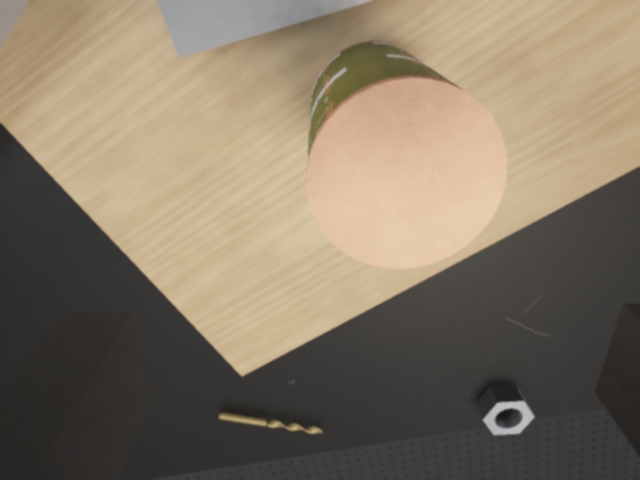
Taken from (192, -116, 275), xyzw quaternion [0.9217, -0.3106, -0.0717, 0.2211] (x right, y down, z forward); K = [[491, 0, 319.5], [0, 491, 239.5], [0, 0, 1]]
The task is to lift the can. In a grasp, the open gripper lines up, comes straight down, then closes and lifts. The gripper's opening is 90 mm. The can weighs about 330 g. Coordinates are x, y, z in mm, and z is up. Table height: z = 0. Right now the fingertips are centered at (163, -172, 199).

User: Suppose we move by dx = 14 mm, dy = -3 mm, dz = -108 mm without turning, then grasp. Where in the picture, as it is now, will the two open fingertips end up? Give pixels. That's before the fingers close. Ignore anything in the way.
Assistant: (263, 157) and (496, 153)

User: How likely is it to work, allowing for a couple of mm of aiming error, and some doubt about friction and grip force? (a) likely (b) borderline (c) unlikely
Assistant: a
